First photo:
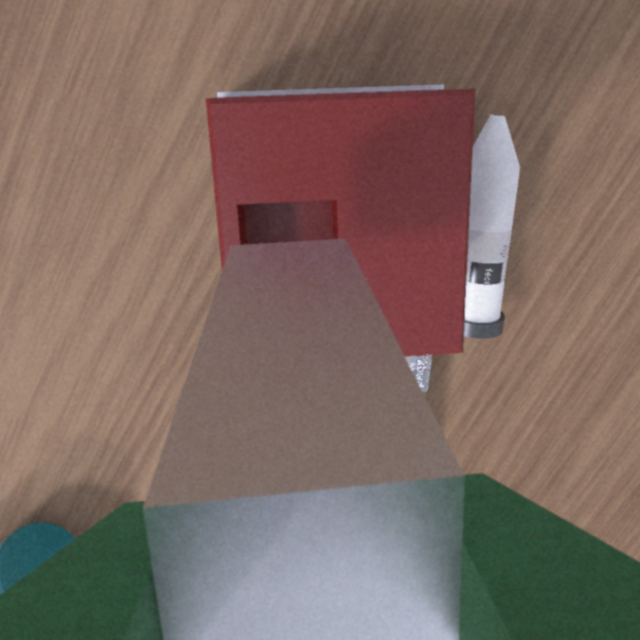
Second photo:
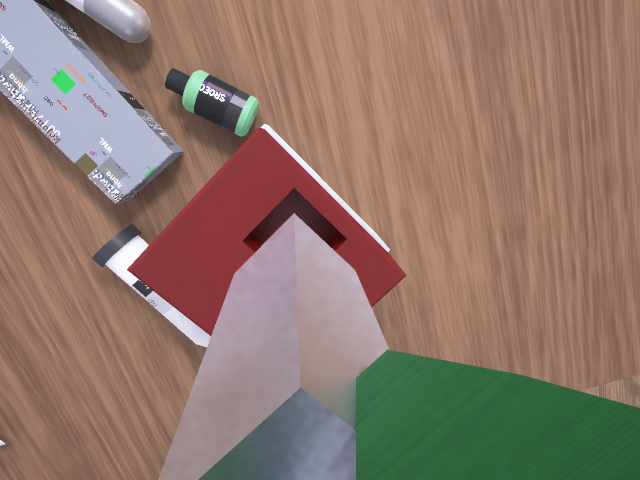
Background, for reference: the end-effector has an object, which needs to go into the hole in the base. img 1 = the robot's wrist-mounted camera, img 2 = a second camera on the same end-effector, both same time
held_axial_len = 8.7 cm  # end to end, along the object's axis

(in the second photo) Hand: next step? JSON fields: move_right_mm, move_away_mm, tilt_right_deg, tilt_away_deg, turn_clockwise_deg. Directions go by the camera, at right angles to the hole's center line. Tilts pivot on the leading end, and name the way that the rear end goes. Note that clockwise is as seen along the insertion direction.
{"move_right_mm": 0.4, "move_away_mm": -0.2, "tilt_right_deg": 0, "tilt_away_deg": -2, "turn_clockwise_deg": 0}
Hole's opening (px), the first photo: [289, 249]
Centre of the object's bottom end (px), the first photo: [291, 296]
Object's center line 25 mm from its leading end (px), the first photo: [294, 337]
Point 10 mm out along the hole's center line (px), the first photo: [289, 259]
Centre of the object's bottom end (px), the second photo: [295, 271]
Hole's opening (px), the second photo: [295, 240]
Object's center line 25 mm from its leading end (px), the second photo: [296, 304]
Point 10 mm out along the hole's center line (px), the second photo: [295, 246]
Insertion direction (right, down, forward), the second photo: [-0.07, -0.27, 0.96]
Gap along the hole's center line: 41 mm
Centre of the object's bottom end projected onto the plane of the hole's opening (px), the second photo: [294, 240]
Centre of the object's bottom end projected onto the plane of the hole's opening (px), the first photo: [291, 250]
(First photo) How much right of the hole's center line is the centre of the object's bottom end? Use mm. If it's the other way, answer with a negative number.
0
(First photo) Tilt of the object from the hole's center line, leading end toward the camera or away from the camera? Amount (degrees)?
1 degree away
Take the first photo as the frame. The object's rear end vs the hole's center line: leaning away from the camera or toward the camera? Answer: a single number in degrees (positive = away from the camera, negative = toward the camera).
-1
